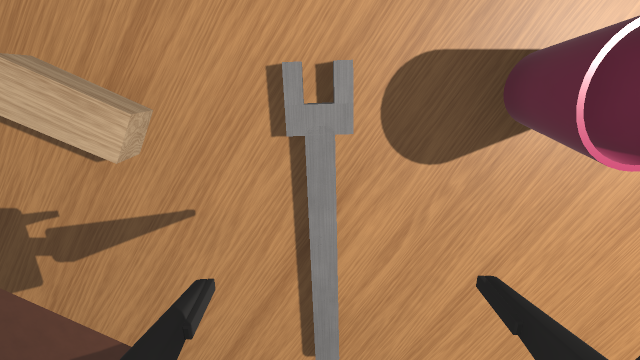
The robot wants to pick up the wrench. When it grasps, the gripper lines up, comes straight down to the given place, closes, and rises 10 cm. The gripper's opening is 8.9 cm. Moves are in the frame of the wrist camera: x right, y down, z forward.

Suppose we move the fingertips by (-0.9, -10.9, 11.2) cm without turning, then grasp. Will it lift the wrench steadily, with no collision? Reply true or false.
false
